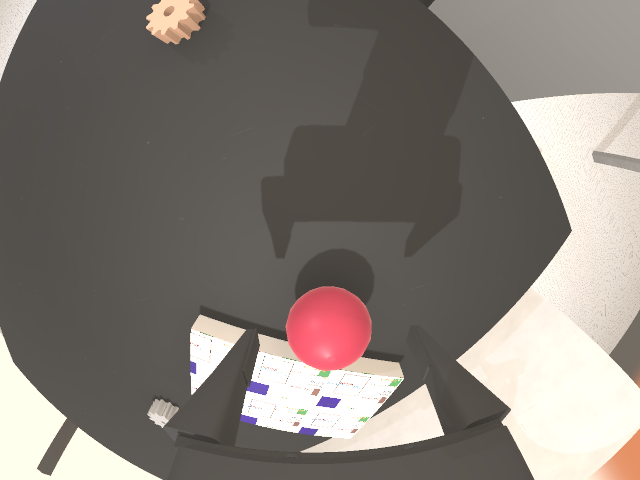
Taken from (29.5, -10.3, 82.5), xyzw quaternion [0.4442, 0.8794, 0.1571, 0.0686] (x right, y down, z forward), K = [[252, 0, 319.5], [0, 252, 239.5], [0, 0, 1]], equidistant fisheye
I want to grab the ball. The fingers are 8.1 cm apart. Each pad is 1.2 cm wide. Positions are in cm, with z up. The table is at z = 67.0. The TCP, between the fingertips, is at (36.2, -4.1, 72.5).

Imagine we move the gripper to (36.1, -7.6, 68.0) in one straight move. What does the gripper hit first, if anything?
Nothing

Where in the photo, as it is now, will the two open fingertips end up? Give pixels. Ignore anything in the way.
(227, 263) and (350, 263)
